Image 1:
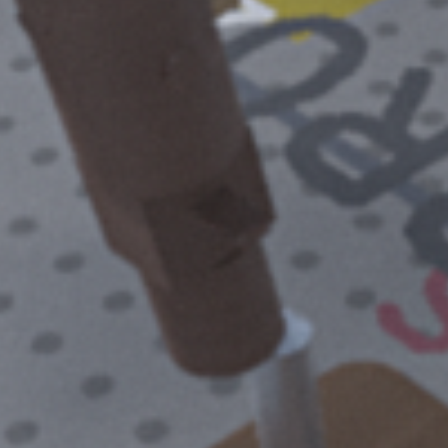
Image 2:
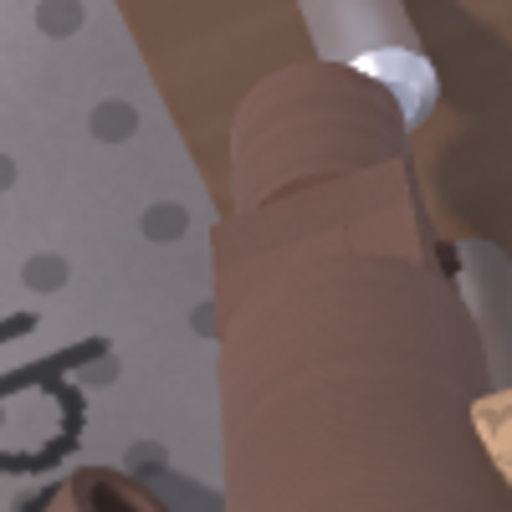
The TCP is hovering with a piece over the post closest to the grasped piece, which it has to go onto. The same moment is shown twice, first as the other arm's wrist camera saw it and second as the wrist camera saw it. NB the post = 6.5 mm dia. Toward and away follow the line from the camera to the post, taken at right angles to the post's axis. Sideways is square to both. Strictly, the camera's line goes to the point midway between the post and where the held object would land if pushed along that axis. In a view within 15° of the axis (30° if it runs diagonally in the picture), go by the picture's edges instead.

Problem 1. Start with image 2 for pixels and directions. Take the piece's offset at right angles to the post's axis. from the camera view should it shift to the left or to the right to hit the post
to the right
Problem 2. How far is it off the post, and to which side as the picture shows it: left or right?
5.0 mm to the left
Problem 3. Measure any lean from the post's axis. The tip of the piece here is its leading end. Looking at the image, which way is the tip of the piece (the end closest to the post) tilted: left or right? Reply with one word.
right
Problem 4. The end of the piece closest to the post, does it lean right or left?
It leans right.
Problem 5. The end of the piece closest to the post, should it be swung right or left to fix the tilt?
It should be swung left.
